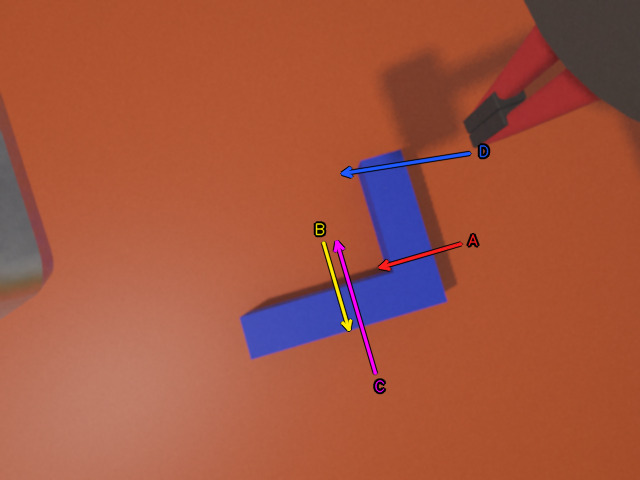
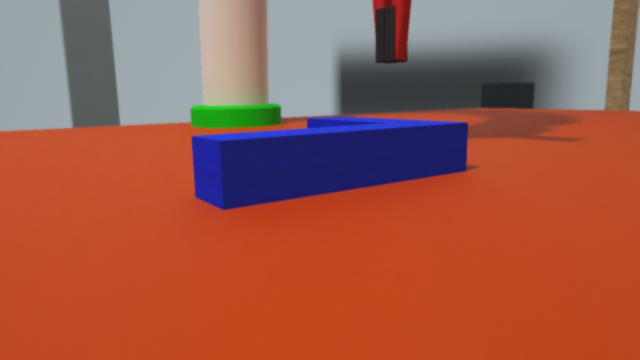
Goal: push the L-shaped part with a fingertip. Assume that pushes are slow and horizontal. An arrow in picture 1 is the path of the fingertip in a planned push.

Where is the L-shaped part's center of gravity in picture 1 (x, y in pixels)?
[361, 272]

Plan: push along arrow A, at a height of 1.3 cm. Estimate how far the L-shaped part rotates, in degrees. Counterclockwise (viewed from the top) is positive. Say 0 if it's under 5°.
0
